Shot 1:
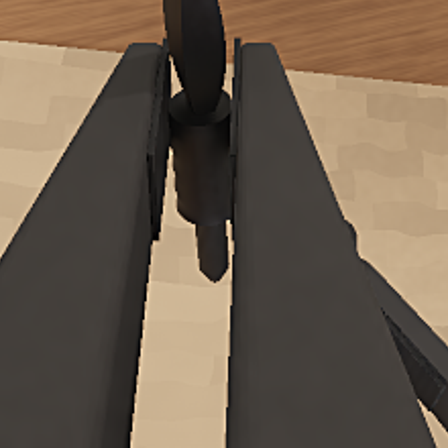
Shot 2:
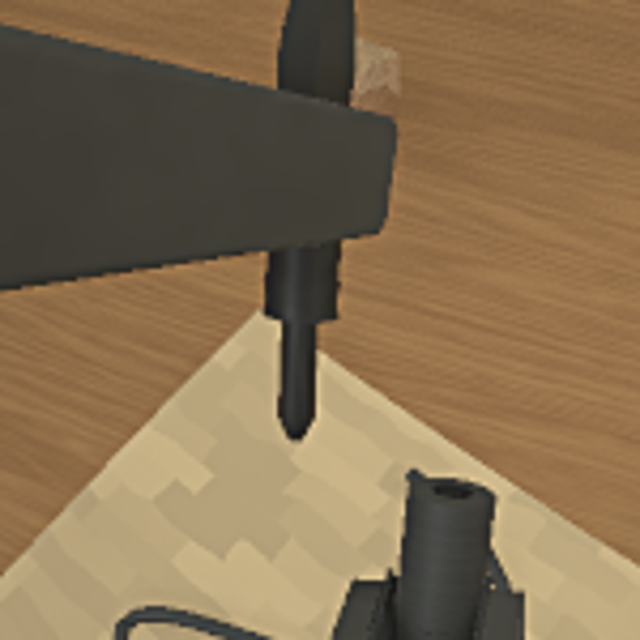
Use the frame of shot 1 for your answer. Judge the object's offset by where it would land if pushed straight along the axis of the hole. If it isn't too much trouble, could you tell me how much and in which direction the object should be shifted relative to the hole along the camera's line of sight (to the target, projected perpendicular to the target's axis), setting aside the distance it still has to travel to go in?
11.9 mm away from the camera

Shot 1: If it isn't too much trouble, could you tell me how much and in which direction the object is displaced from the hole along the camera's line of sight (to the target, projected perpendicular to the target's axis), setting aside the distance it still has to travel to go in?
11.9 mm toward the camera

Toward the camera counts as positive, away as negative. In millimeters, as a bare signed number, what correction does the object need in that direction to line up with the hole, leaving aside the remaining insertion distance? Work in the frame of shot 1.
-11.9

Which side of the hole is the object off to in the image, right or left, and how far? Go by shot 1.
Left, 17.0 mm

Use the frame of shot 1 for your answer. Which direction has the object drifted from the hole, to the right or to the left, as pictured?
It has drifted to the left.

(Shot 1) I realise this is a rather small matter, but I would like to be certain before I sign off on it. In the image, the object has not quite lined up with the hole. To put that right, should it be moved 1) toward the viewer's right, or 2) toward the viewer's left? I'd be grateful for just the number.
1

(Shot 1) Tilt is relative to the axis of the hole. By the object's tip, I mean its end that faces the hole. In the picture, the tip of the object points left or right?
right

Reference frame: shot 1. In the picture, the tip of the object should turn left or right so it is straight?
left

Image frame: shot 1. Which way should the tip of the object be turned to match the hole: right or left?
Left

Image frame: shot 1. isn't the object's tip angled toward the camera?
no

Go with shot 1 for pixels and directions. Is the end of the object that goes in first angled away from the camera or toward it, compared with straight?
away

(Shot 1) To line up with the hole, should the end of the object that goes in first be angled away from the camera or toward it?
toward
